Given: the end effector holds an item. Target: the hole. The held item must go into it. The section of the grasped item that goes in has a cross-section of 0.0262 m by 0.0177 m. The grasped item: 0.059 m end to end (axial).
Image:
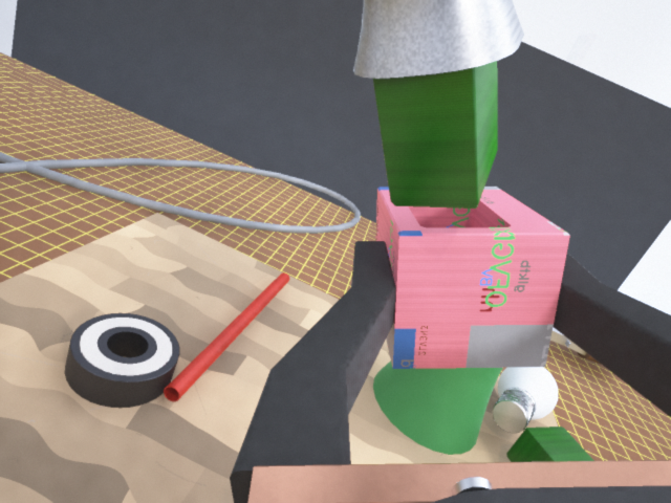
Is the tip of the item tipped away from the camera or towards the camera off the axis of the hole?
away
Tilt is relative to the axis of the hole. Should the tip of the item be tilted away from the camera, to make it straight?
No
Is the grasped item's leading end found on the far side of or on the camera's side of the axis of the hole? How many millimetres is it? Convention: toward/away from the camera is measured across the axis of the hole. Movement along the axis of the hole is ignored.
camera's side, 14 mm
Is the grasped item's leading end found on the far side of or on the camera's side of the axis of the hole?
camera's side
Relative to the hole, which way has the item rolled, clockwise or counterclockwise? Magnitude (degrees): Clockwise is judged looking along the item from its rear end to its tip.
clockwise, 25.9°
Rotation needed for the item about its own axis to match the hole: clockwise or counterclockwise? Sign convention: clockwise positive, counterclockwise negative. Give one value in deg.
-25.9
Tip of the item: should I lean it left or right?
Left.
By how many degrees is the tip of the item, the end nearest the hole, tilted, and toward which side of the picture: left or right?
7.6° to the right
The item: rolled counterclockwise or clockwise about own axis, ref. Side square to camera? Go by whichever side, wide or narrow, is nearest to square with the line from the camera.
clockwise
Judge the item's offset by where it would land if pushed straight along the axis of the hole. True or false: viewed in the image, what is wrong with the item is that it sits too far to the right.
False
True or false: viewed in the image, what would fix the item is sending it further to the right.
True
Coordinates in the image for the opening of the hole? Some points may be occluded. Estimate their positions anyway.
[451, 210]
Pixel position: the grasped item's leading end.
[447, 179]
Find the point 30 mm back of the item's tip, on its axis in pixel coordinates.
[437, 32]
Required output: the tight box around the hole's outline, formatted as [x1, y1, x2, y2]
[401, 196, 513, 228]
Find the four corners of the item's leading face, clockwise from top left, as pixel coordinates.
[424, 156], [495, 155], [476, 208], [393, 206]
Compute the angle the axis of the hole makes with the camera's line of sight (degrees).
74.9°
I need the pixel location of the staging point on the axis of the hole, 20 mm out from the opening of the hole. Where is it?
[458, 130]
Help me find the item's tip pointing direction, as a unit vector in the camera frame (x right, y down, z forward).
[0.19, 0.82, 0.53]
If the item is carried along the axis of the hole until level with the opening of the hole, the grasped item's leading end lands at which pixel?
[443, 226]
